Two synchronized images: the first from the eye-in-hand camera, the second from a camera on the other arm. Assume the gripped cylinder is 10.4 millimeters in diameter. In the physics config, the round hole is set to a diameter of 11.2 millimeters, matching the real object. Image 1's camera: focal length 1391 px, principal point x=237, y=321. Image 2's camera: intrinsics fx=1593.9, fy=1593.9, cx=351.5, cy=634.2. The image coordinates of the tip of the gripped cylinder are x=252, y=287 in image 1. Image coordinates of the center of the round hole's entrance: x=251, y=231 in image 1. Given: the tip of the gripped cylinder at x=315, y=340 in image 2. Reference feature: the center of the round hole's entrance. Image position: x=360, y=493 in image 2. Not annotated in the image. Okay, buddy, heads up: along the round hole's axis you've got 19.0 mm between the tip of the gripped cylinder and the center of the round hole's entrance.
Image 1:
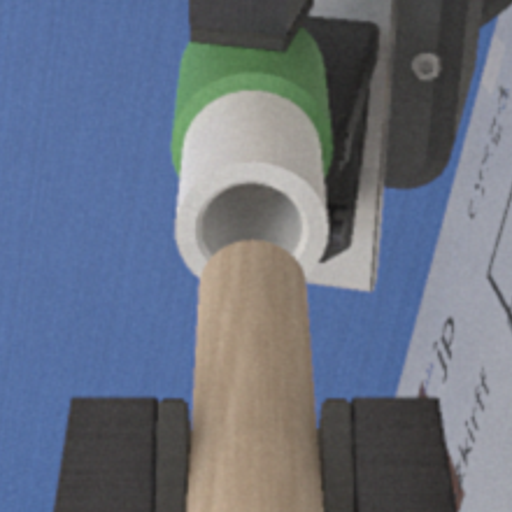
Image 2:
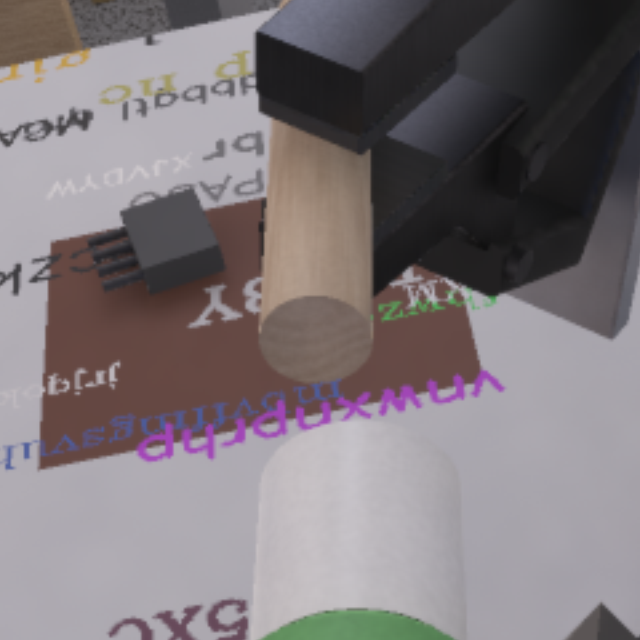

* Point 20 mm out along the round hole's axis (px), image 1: x=251, y=329
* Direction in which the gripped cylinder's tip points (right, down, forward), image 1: [0.00, -0.53, 0.85]
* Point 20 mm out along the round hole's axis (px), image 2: x=362, y=333
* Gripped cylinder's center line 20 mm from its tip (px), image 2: x=318, y=205
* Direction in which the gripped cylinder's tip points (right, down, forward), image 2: [0.00, 0.78, -0.63]
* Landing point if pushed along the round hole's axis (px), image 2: x=309, y=493
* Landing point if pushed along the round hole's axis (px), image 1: x=252, y=196
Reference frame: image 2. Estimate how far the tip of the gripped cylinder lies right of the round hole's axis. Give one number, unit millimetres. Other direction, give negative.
-4
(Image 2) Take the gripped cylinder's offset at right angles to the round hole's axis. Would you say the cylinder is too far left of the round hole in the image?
Yes
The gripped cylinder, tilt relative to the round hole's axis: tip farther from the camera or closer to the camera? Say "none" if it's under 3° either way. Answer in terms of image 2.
none
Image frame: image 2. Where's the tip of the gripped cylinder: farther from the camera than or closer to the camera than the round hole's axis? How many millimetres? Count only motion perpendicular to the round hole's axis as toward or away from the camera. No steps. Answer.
0 mm
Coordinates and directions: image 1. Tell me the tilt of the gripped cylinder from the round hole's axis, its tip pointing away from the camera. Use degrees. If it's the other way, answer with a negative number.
1
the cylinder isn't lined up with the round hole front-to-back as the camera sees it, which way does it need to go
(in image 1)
back, away from the camera
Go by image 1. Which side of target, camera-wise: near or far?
Near.
